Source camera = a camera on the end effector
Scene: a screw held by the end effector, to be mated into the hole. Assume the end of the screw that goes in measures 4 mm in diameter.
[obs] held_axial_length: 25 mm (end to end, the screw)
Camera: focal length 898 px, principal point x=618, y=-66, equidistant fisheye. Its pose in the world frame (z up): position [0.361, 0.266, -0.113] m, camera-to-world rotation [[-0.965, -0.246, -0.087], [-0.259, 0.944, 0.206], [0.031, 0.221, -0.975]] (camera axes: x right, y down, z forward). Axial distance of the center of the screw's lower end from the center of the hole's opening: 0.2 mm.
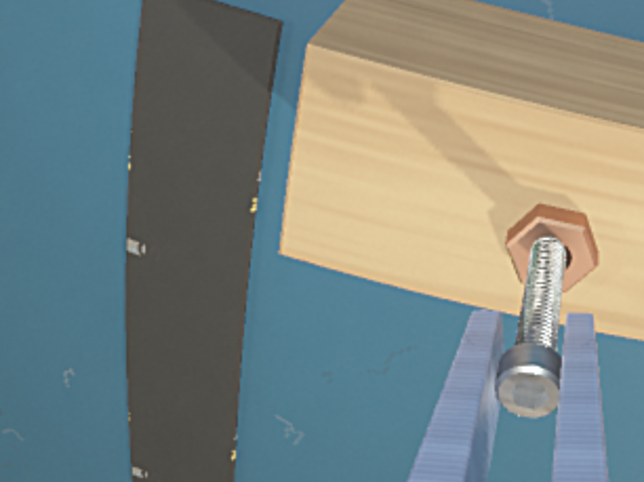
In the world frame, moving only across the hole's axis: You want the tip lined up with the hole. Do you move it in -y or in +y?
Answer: +y
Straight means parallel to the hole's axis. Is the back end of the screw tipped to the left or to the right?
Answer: left
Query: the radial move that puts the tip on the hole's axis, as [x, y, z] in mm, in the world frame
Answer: [-0.6, 0.9, 0.0]
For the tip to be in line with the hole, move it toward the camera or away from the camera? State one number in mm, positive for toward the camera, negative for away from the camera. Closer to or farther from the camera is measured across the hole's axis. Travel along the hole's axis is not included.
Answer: -1.0
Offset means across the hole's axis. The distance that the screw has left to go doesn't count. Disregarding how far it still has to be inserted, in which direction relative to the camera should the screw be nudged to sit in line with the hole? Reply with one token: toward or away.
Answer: away
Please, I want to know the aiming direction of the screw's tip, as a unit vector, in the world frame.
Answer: [-0.04, 0.02, -1.00]
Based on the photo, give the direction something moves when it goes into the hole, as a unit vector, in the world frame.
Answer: [0.00, 0.00, -1.00]
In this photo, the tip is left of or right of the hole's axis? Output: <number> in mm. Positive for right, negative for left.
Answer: -0.4
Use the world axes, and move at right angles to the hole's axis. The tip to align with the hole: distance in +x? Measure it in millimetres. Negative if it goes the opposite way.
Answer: -0.6
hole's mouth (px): x=551, y=257
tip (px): x=548, y=250
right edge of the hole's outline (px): x=571, y=259
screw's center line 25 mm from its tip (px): x=529, y=395
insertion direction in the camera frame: [-0.03, -0.22, 0.97]
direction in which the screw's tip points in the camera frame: [0.00, -0.20, 0.98]
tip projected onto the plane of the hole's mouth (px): x=548, y=249
